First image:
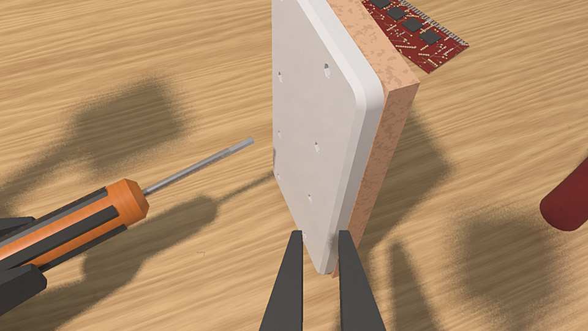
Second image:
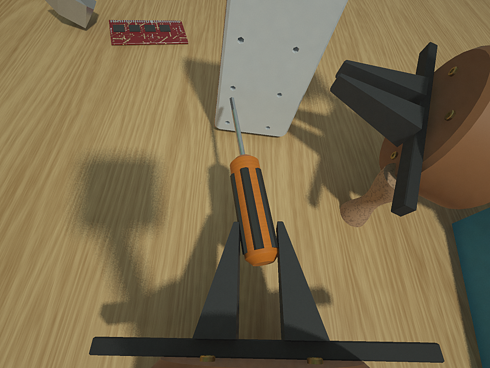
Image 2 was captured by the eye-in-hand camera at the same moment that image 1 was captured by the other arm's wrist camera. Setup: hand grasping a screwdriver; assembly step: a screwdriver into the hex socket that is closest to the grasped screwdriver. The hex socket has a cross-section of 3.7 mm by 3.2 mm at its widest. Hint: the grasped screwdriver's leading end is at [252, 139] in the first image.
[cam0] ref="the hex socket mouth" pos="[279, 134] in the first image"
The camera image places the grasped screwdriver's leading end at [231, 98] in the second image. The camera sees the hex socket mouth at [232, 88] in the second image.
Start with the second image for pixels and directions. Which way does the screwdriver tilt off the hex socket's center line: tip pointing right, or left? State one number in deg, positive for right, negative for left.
-10
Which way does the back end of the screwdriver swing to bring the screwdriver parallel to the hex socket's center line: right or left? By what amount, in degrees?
left, 10°
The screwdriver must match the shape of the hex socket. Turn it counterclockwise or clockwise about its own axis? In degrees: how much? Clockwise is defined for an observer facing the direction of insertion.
Hard to tell from this view: probably between 24° clockwise and 20° counterclockwise. I'd look again from closer, or from another side.
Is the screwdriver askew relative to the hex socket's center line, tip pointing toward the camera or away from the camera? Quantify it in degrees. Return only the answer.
toward, 3°
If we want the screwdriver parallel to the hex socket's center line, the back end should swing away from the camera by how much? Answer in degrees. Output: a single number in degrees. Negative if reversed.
-3
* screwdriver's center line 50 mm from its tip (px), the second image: [245, 167]
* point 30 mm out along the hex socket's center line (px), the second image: [231, 122]
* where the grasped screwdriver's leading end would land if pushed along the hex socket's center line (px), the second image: [232, 86]
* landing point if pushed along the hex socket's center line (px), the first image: [279, 131]
